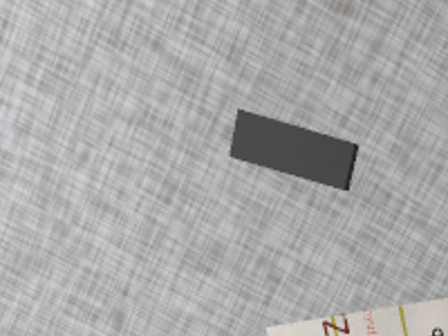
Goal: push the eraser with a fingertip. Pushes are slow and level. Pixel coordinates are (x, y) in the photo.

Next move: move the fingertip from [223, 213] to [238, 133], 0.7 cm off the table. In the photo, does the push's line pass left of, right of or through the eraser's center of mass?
Left of it

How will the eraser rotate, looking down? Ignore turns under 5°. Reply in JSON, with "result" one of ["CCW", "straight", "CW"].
{"result": "CW"}
